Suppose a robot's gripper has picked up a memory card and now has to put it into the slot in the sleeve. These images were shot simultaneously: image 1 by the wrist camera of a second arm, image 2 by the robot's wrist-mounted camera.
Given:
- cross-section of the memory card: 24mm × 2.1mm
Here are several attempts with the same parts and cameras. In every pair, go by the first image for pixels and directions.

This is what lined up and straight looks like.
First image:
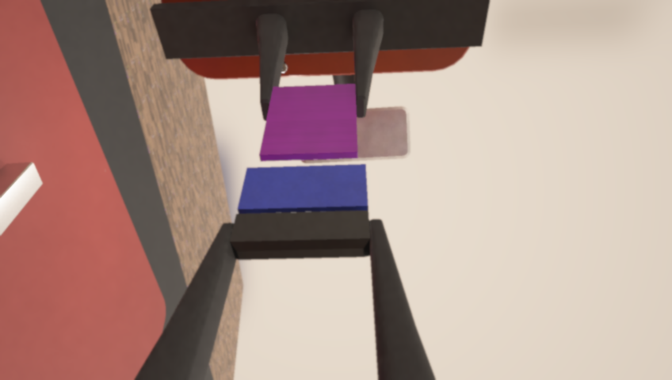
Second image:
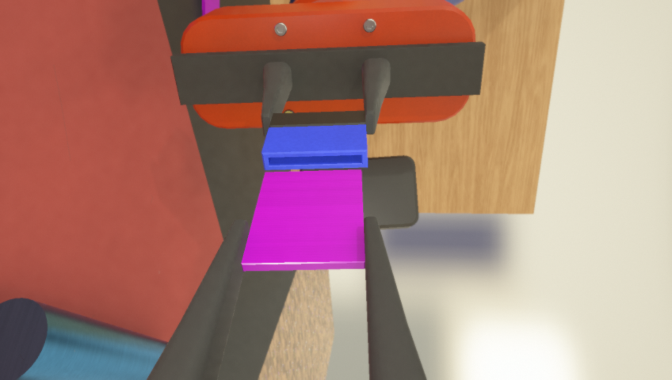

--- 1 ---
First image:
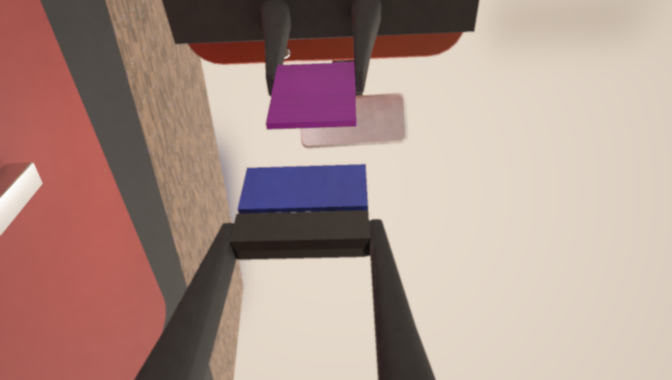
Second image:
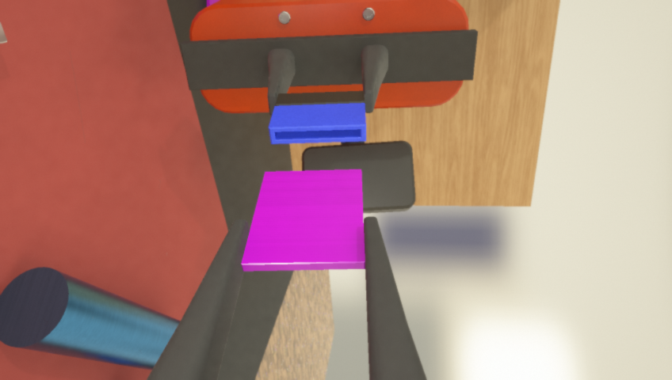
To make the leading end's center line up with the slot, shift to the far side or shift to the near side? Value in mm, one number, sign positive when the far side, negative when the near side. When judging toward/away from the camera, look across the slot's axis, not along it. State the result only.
+0.1
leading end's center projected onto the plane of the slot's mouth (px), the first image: (307, 173)

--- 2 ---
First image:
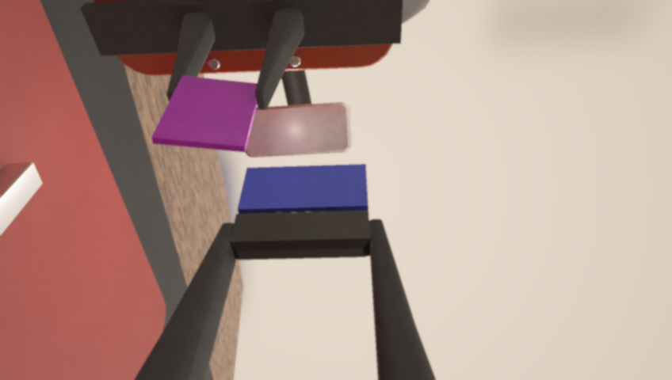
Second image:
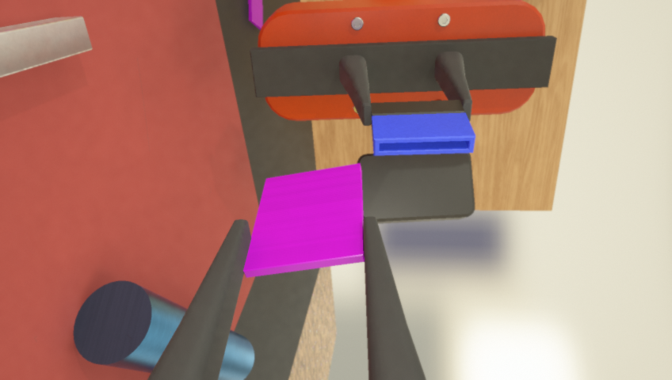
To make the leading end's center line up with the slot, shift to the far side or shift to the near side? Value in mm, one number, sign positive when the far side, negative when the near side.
-11.3
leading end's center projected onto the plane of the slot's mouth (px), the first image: (185, 181)

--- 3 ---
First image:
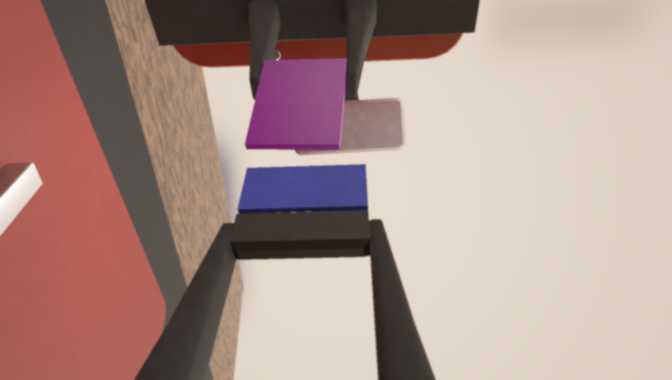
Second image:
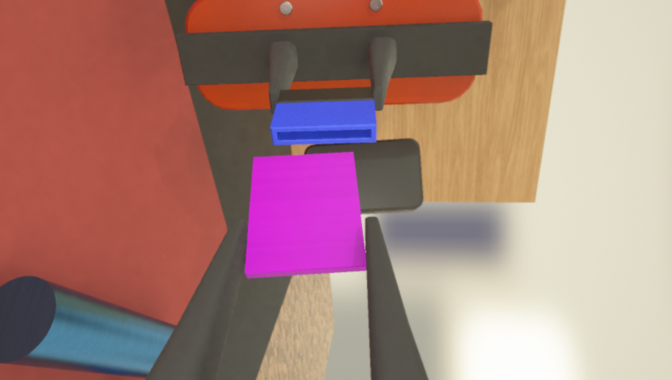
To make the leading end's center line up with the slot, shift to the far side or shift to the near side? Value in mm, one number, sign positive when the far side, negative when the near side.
-0.8
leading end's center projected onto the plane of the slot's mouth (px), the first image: (288, 174)

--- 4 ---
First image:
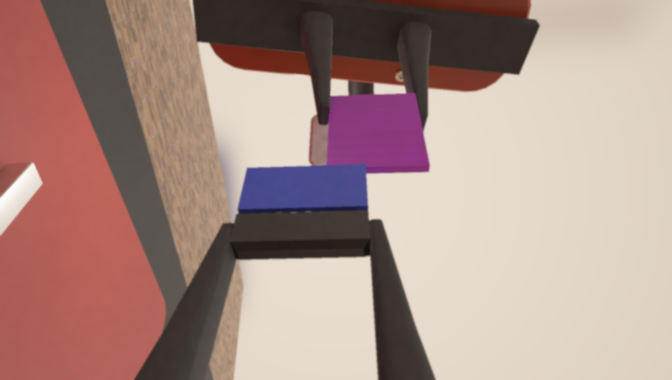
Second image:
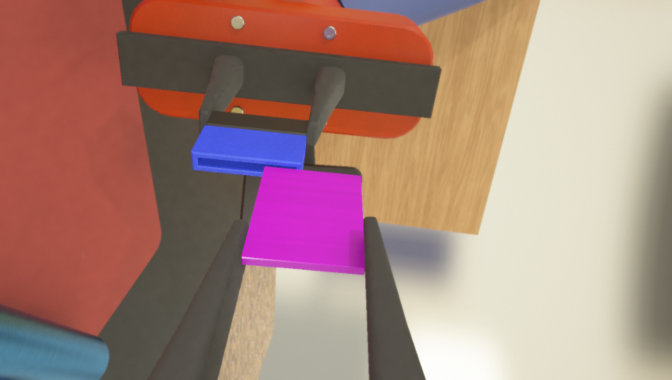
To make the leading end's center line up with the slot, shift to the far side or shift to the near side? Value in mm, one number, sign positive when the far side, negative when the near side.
+0.5
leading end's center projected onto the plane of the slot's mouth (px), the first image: (378, 171)

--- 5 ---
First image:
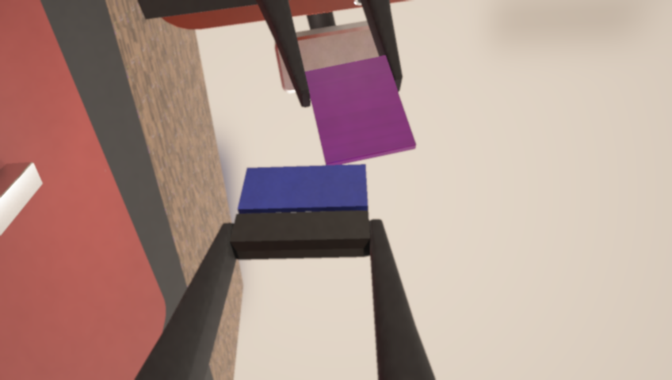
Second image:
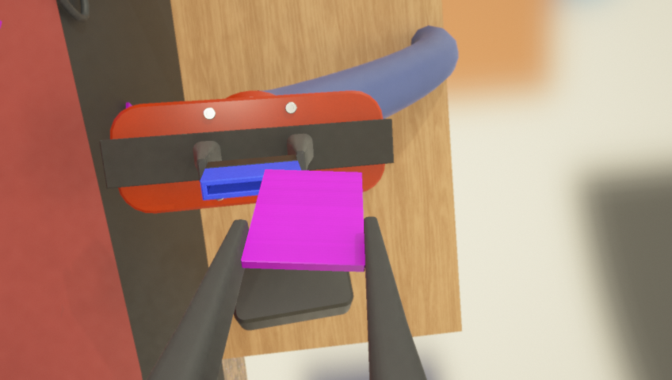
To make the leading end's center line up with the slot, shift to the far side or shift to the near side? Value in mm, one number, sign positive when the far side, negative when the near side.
-4.5
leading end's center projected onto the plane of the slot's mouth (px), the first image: (373, 187)
